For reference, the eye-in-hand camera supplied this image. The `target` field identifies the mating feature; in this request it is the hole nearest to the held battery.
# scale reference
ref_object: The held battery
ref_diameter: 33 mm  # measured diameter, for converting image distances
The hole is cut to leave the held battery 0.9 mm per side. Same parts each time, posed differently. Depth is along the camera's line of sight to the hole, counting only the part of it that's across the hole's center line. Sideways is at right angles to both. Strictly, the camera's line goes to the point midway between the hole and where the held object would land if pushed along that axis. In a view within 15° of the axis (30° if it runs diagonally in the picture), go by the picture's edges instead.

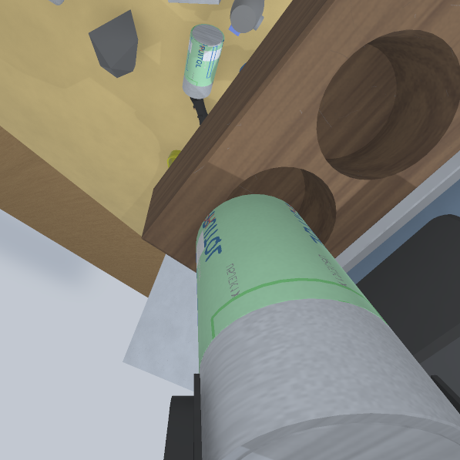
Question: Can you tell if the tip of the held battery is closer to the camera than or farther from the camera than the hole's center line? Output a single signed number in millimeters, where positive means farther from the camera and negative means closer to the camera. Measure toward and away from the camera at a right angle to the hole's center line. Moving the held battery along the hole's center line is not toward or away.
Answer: 2
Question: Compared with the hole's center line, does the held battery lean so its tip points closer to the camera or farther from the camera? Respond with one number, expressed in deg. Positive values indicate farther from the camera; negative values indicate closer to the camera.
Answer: 1
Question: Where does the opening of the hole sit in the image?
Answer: [276, 224]
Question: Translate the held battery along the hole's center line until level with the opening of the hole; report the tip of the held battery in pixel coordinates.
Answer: [249, 243]
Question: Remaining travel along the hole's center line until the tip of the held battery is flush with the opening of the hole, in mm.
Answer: 1 mm

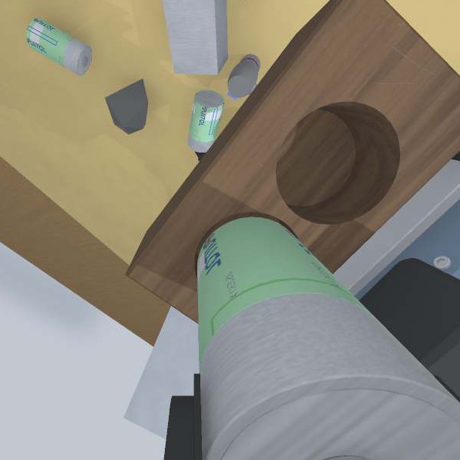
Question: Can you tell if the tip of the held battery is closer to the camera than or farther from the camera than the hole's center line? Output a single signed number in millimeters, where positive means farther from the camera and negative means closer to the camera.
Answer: 0
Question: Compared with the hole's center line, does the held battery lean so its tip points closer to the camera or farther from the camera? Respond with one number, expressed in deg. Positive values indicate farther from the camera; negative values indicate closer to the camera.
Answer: 0
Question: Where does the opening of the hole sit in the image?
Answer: [248, 264]
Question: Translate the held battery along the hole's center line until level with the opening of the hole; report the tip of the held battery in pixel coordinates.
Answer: [248, 264]
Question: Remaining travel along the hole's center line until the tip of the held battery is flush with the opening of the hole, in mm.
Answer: 2 mm
